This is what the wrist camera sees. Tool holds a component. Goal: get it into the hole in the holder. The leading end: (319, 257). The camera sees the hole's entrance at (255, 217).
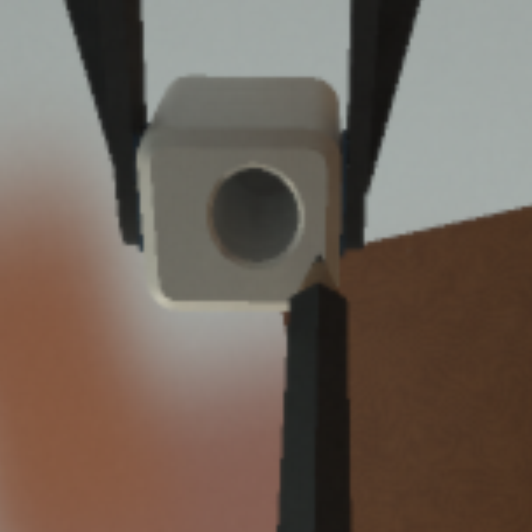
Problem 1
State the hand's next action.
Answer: Swing the component's back end 7 degrees toward the camera, pivoting on its leading end. Shift the component 1.0 cm left and 0.4 cm toward the camera. Then guide it straight in.
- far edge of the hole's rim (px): (252, 263)
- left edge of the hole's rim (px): (211, 212)
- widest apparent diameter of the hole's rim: 94 px
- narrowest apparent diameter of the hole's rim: 86 px
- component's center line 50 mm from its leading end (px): (316, 429)
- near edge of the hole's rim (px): (258, 169)
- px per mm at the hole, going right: 6.6
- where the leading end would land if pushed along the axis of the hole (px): (319, 256)
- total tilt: 7 degrees
